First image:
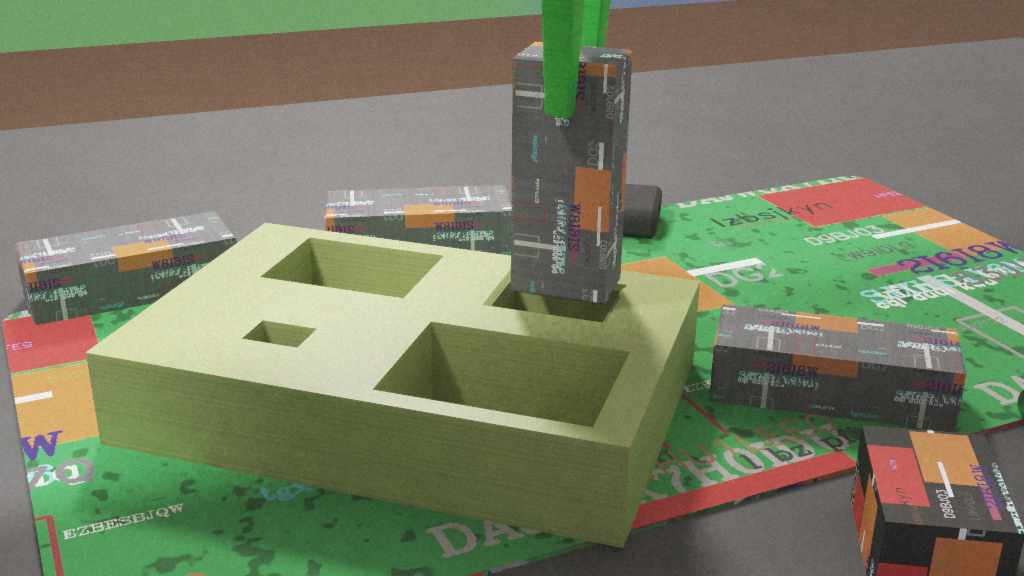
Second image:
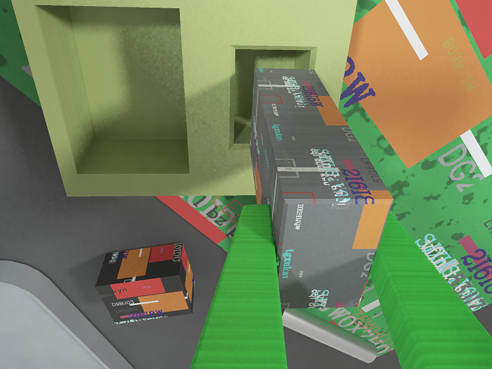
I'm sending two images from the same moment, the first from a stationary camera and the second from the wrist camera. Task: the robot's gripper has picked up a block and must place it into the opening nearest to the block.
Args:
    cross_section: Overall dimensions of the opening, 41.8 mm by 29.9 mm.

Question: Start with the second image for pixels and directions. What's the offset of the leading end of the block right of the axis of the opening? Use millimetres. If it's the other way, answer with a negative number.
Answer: 2.8
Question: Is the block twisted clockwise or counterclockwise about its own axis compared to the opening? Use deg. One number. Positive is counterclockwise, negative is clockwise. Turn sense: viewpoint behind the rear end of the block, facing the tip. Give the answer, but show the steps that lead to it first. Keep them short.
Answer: Across its tip, its midline runs from (253, 109) to (305, 110)
Matched to the opening, that would run from (253, 110) to (305, 110)
So it's rolled about 1° clockwise
Answer: -1
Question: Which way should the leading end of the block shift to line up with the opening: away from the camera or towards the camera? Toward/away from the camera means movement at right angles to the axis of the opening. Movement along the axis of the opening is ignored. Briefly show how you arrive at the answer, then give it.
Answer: The second image: tip at (279, 110), opening at (270, 102)
The first image: tip at (566, 285), opening at (556, 294)
Let g be the gap along the axis, d the offset away from the second image's camera, and s the offset to the right in the second image
s ≈ 2.8 mm
In the second image it looks 4.4 mm out along the axis: 0.4 g + 0.92 d - 0.02 s = 4.4
In the first image it looks 3.4 mm out along the axis: 0.91 g + 0.03 d + 0.42 s = 3.4
Solving: g = 2.3 mm, d = 3.8 mm
Answer: Towards
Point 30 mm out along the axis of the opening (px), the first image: (558, 218)
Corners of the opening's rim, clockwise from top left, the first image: (514, 271), (620, 286), (601, 319), (489, 303)
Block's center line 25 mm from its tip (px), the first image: (568, 222)
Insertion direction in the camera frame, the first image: [-0.01, 0.91, 0.42]
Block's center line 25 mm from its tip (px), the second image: (288, 138)
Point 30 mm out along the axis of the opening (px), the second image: (279, 135)
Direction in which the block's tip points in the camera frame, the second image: [-0.06, -0.57, 0.82]
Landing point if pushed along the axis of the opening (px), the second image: (279, 108)
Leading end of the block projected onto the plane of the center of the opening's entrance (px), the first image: (565, 291)
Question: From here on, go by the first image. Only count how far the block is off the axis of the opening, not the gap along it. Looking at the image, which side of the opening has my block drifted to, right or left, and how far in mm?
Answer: Right, 3.6 mm
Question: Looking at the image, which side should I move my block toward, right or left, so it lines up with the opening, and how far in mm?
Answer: Left, 3.6 mm
